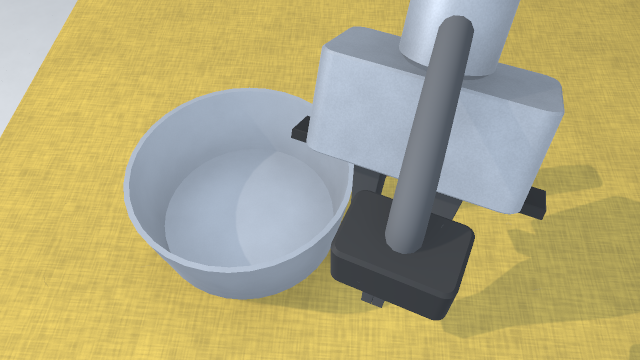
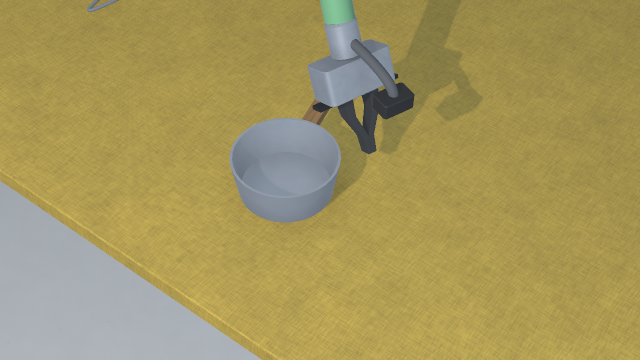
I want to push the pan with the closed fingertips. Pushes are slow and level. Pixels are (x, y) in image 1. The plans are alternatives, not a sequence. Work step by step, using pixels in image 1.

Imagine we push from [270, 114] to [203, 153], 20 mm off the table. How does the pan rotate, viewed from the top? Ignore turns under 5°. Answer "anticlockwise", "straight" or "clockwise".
Center of mass: [258, 198]
Looking along the push, its line passes 62 mm right of the center of mass.
Pushing on the right turns it counterclockwise.
Answer: anticlockwise

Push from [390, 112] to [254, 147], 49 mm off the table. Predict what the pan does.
Center of mass: [258, 198]
Looking along the push, its line passes 24 mm right of the center of mass.
Pushing on the right turns it counterclockwise.
Answer: It slides, and turns counterclockwise by about 20° (seen from above).
